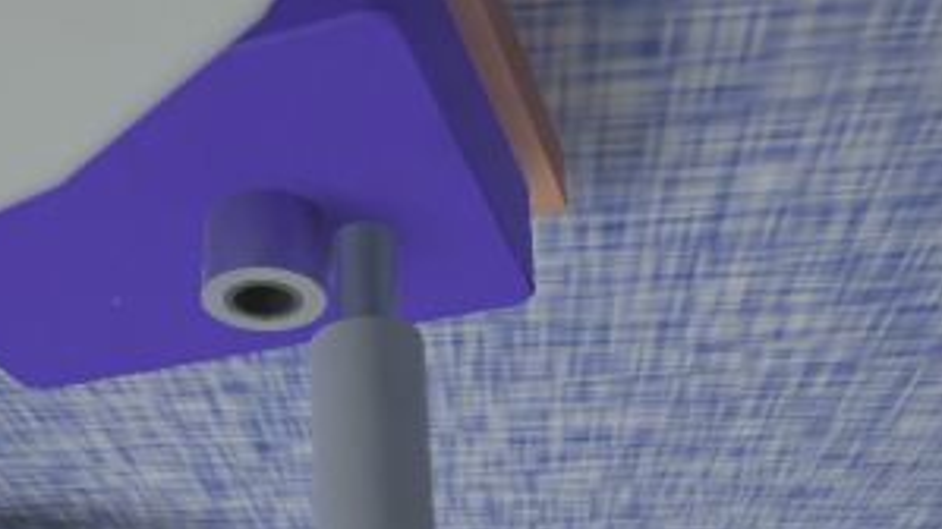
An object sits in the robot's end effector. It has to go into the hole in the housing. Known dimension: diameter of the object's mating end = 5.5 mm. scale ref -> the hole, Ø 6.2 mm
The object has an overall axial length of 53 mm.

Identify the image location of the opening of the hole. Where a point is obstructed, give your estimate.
[263, 300]

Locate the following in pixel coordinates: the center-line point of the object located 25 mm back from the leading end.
[373, 500]

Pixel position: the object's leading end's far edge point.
[362, 241]

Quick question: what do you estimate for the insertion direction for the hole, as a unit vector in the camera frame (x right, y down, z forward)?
[0.00, -0.91, 0.40]

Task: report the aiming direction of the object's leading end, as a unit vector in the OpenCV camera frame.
[-0.03, -0.93, 0.38]

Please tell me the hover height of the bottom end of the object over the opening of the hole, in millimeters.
2.9 mm

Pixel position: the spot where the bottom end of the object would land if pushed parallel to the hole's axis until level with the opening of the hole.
[363, 202]

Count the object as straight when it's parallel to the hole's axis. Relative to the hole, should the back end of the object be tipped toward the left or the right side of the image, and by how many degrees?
Toward the left side, 2 degrees

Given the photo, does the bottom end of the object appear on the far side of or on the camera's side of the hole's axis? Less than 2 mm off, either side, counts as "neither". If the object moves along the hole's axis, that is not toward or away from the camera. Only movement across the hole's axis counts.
Camera's side

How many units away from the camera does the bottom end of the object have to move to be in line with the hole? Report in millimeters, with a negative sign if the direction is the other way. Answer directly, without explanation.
17.7

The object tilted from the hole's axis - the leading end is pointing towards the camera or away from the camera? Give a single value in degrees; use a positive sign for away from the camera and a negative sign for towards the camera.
-2
